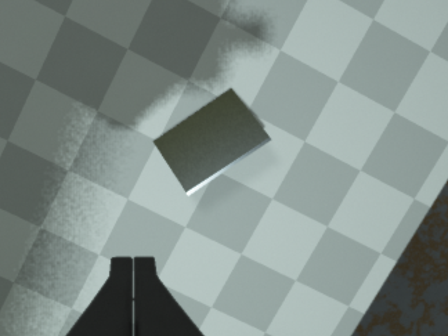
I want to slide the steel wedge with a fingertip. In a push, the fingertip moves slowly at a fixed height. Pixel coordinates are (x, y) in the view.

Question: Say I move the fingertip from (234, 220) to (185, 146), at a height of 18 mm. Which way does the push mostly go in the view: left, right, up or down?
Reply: up

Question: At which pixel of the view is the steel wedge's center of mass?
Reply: (213, 146)

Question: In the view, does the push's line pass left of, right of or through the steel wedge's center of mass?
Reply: Left of it

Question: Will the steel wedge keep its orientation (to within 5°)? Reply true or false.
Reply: false
